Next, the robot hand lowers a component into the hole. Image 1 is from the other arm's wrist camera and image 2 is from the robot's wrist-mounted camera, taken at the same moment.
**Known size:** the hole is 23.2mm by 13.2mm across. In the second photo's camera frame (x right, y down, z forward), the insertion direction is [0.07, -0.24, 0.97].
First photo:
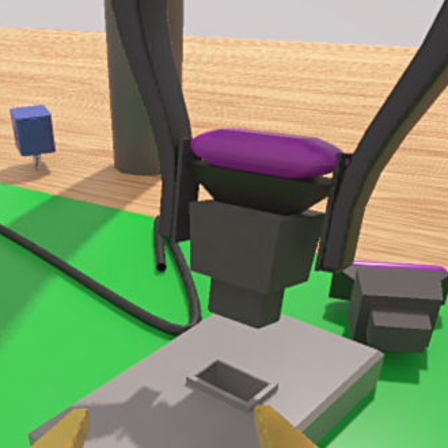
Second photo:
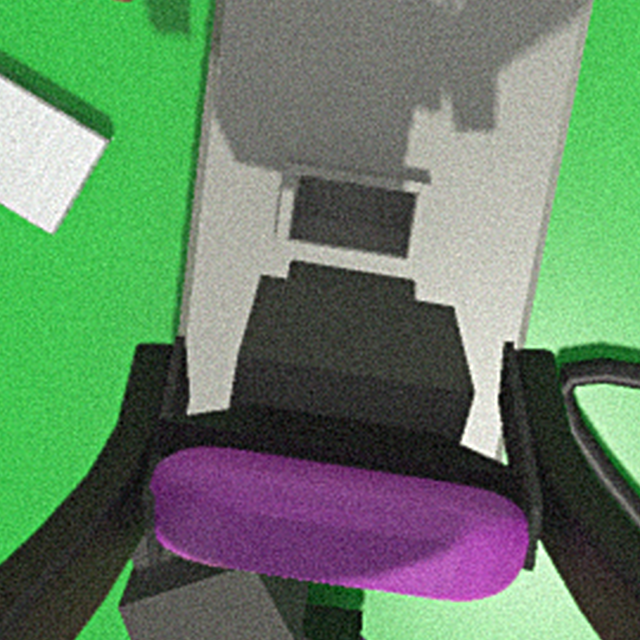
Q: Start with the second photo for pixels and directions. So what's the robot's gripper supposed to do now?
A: Swing the component's rear end 4° left and 11° toward the camera, pivoting on its leading end. Twist it 3° counterclockwise, as seen from its rear end. Move the component 1.3 mm left and 6.2 mm toward the camera. Then push it straight in.
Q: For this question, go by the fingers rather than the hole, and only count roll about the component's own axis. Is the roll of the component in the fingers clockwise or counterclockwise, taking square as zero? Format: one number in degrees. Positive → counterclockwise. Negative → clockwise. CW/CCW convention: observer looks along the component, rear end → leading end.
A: -10
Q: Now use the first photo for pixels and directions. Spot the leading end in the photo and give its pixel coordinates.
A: (243, 316)
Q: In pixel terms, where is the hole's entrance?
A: (231, 379)
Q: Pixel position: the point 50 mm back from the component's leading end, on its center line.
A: (263, 158)
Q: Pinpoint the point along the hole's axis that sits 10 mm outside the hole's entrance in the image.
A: (233, 356)
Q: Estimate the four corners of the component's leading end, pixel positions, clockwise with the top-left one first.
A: (209, 311), (229, 305), (277, 321), (257, 329)
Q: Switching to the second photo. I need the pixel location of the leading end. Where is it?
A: (347, 295)
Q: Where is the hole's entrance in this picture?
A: (351, 216)
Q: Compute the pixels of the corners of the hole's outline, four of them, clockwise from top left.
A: (296, 175), (416, 194), (406, 257), (288, 239)
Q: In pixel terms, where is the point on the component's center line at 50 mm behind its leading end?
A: (338, 514)
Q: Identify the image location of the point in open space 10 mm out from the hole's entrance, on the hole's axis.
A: (348, 235)
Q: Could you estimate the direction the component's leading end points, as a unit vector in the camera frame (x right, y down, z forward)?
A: [0.03, -0.43, 0.90]
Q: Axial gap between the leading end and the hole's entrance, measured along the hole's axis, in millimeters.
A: 22.5 mm
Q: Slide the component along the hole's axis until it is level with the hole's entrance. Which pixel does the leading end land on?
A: (353, 247)
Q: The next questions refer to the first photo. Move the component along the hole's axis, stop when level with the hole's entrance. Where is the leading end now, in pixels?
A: (239, 370)
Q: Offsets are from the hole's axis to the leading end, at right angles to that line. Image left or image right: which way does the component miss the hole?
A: Image right
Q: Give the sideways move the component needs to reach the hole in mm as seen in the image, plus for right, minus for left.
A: -2.4 mm
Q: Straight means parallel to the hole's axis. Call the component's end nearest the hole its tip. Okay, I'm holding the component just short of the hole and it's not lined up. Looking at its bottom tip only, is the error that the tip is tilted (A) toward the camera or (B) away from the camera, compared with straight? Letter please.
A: A
